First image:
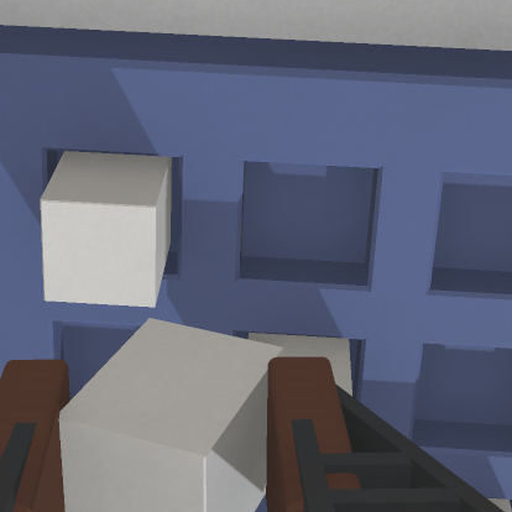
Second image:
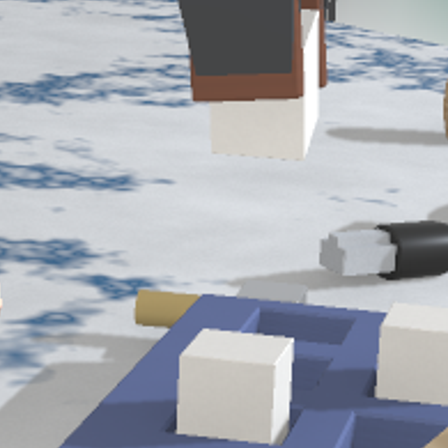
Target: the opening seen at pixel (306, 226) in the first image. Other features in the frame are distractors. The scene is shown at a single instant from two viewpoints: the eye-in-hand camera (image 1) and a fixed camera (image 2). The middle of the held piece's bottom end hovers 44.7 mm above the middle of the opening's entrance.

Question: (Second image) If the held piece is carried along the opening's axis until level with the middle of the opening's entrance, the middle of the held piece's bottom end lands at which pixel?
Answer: (252, 384)

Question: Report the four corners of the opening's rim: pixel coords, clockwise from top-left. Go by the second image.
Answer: (228, 347), (330, 358), (311, 389), (204, 378)

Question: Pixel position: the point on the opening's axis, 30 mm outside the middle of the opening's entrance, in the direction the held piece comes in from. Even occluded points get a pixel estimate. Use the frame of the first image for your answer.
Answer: (307, 335)

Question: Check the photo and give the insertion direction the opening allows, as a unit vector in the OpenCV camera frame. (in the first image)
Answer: [0.06, -0.41, 0.91]

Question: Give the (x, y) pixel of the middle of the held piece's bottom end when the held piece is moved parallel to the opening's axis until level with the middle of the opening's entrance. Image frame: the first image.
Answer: (237, 217)

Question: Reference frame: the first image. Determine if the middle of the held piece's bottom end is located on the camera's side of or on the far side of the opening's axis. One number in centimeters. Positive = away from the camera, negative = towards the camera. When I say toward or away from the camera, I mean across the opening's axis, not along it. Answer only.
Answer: -0.08

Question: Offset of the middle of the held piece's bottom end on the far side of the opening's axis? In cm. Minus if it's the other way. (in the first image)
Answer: -0.08

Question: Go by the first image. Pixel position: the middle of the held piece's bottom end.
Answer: (215, 392)

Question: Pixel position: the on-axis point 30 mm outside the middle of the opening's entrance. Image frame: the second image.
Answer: (278, 206)

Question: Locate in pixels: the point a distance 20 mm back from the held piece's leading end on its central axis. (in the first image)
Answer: (132, 502)

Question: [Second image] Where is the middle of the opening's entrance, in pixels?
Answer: (269, 367)

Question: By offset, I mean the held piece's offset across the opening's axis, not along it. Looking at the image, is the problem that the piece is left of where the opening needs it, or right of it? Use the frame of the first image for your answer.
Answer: It's left of it.

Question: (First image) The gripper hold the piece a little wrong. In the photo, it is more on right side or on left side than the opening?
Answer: Left side

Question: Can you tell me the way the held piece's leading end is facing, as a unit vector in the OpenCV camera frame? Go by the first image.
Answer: [0.39, -0.37, 0.84]

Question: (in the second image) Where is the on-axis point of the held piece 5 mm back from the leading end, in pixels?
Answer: (265, 108)

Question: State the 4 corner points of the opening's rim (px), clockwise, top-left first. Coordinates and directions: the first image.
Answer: (243, 162), (378, 169), (367, 287), (238, 280)

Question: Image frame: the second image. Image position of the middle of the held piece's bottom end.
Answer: (265, 134)

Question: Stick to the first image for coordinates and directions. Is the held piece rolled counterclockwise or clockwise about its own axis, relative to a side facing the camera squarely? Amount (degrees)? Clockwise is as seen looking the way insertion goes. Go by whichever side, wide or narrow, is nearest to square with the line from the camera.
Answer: counterclockwise, 30.6°

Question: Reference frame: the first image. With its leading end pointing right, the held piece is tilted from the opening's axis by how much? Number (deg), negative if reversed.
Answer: +19.4

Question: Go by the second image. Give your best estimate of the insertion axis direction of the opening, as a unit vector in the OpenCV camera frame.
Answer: [-0.07, 0.97, 0.23]

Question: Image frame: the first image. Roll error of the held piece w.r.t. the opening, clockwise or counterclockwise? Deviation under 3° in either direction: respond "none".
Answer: none

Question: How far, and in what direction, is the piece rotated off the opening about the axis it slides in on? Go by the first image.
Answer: 2.0 degrees counterclockwise
